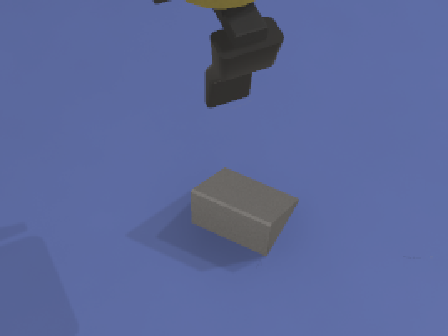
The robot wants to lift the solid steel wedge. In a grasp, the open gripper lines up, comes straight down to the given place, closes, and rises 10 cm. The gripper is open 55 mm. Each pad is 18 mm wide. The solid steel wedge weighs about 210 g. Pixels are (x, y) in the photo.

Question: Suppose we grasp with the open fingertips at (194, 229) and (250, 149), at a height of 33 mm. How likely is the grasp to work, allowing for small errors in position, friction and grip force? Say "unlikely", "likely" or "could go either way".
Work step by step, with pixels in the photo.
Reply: Way in: clear.
Between the pads: nothing. They close 4 mm short of it.
Answer: unlikely
